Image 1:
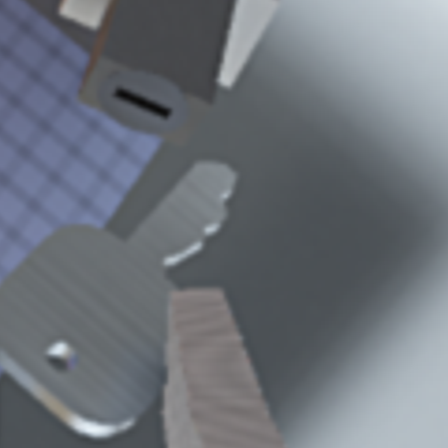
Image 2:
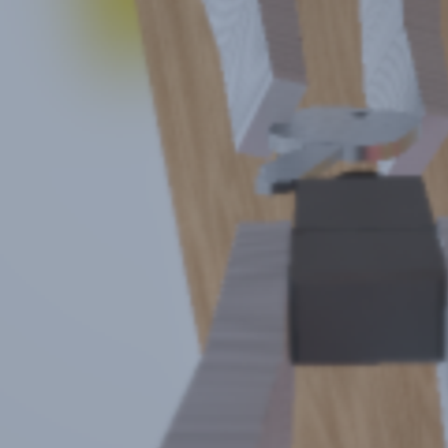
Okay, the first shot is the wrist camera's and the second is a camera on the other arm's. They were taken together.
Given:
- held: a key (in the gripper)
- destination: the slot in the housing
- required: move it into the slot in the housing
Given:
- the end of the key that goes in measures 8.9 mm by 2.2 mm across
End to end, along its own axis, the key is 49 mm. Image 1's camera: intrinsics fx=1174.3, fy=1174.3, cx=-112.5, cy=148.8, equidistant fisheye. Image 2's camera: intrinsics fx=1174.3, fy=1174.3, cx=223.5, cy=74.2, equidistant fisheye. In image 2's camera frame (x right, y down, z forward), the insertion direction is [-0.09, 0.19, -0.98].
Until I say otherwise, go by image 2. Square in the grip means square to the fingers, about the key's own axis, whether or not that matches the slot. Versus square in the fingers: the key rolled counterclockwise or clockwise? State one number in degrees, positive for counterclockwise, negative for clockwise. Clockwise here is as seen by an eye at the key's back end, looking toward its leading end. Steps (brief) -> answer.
Across its leading end, its midline runs from (263, 181) to (263, 194)
Square in the fingers, that would run from (265, 182) to (261, 193)
So it's rolled about 21° clockwise
Final answer: -21
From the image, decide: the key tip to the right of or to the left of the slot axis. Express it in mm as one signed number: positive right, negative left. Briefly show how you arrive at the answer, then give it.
Leading end at (263, 188), slot at (360, 215)
Gap along the axis ≈ 8.1 mm
Pushed straight in, it lands at (260, 203)
Its miss has a component of 101.0 px left
Scale that way ≈ 6.51 px/mm
Offset = 101.0 / 6.51 = 15.5 mm
Final answer: -15.5
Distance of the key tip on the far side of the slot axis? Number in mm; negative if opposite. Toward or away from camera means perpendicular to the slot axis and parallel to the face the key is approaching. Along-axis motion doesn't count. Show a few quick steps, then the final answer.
Image 2: leading end at (263, 188), slot at (360, 215)
Image 1: leading end at (227, 173), slot at (143, 102)
Let g be the gap along the axis, d the offset away from image 2's camera, and s the offset to the right in image 2
s ≈ -15.5 mm
In image 2 it looks 5.6 mm out along the axis: 0.31 g - 0.94 d - 0.13 s = 5.6
In image 1 it looks 6.5 mm out along the axis: 0.77 g + 0.64 d - 0.06 s = 6.5
Solving: g = 8.2 mm, d = -1.1 mm
Final answer: -1.1
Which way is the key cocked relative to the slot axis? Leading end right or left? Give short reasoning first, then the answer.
Leading end at (263, 188)
30 mm back along its center line: (332, 141)
If it were straight, that would be at (272, 142)
The difference has a component of 60.3 px right
At about 5.44 px/mm, that's 60.3 / 5.44 = 11.1 mm
Its back end leans asin(11.1 / 30) = 22° that way, so its leading end points left
Final answer: Left
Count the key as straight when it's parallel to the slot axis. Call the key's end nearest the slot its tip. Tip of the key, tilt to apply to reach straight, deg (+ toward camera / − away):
3°
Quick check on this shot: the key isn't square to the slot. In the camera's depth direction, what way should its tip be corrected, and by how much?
Toward the camera, 3°
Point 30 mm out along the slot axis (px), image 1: (96, 258)
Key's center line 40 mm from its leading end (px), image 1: (77, 342)
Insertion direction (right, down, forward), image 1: [0.35, -0.76, 0.55]
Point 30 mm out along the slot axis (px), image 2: (356, 163)
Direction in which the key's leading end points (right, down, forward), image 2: [-0.45, 0.20, -0.87]
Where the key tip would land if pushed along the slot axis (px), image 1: (236, 133)
